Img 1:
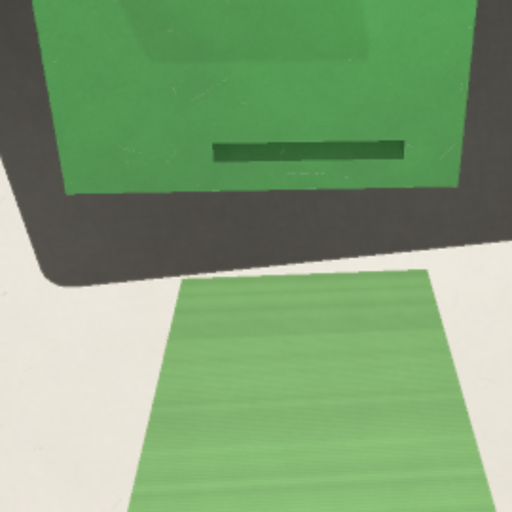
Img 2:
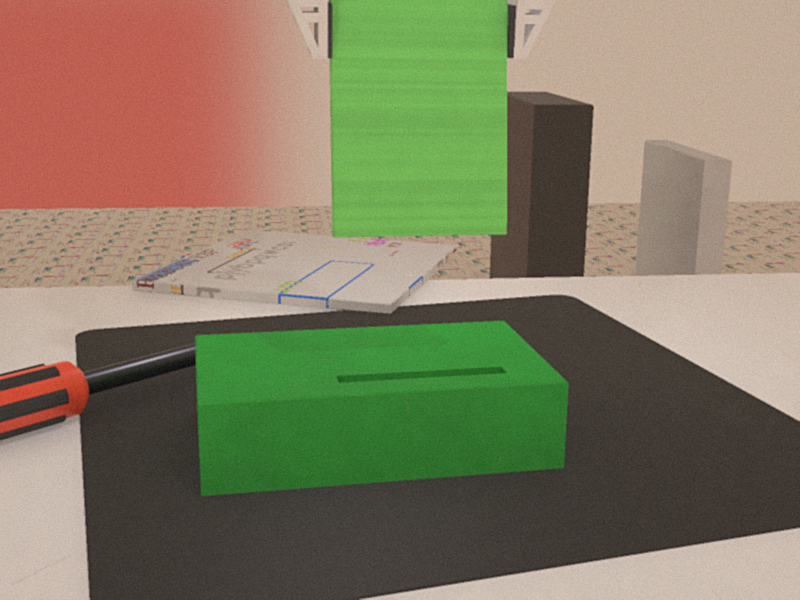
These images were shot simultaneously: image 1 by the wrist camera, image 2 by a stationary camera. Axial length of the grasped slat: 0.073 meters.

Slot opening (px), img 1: (309,151)
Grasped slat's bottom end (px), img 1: (305,284)
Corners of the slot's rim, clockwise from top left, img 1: (212,143), (404,140), (403,158), (213,162)
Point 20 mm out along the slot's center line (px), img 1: (310,200)
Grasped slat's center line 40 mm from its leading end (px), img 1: (309,456)
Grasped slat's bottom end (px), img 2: (420,235)
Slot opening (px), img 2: (422,374)
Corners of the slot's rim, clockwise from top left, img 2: (335,375), (501,366), (507,373), (338,382)
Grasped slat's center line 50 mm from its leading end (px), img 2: (419,74)
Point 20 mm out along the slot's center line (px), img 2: (423,315)
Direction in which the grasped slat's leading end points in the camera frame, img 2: [0.01, 0.99, 0.11]
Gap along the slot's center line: 46.5 mm
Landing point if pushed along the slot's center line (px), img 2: (417,374)
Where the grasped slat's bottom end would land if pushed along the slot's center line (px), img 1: (304,150)
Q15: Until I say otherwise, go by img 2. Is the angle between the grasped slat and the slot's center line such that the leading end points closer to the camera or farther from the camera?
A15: Closer
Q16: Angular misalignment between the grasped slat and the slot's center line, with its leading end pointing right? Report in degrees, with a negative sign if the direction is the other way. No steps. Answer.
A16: 1
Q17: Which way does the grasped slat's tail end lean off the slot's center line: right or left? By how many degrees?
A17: Left, 1 degree
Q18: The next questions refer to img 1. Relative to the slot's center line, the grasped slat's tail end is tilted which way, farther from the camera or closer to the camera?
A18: Closer
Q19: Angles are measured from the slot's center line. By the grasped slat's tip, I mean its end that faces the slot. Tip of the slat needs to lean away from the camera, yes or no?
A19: No
